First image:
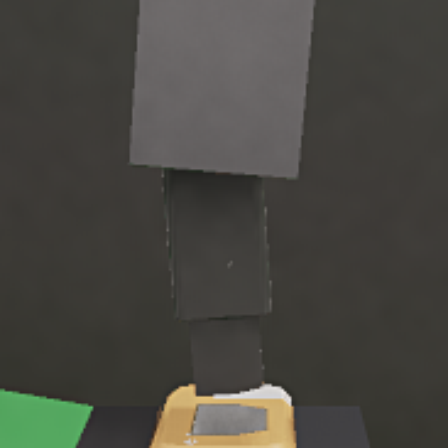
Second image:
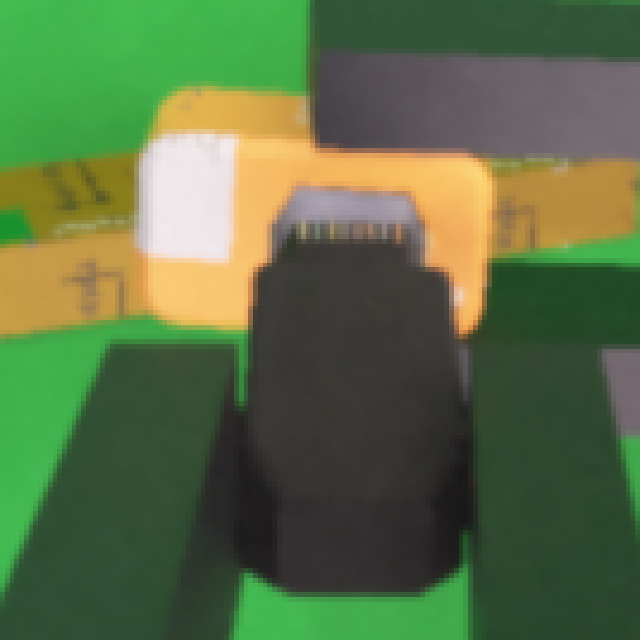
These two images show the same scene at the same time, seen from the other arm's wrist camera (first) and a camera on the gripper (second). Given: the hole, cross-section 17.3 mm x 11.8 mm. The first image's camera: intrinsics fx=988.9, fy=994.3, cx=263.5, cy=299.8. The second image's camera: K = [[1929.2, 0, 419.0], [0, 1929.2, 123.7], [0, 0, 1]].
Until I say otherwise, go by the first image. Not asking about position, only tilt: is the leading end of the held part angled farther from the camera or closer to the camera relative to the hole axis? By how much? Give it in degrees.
2.9° farther
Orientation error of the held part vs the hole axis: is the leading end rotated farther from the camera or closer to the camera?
farther
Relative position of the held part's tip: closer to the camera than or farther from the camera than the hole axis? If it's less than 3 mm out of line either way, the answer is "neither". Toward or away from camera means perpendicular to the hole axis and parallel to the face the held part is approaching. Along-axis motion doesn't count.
neither
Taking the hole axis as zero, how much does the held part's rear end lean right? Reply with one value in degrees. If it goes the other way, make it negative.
-4.0
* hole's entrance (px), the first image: x=230, y=419
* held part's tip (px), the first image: x=230, y=379
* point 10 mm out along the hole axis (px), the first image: x=230, y=361
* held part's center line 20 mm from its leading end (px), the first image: x=221, y=262
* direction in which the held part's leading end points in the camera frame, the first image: [0.07, 0.97, 0.22]
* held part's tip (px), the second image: x=349, y=267
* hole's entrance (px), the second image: x=349, y=240
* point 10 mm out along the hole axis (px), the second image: x=345, y=279
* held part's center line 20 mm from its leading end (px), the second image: x=350, y=365
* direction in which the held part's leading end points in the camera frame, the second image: [-0.04, -0.42, 0.91]
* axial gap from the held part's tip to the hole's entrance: 7 mm
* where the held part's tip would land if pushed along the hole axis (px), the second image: x=351, y=240
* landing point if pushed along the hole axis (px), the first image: x=230, y=419
